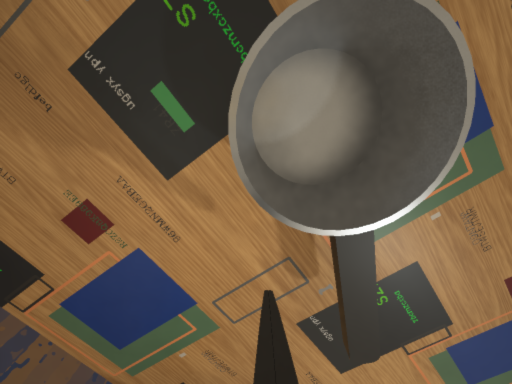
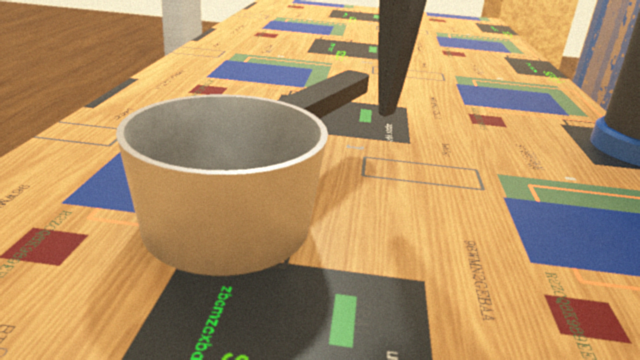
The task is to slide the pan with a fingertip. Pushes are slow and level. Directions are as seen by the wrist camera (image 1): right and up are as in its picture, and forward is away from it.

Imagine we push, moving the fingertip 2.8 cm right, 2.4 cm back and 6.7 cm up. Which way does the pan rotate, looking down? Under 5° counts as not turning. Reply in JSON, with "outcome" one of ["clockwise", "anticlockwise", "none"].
{"outcome": "none"}
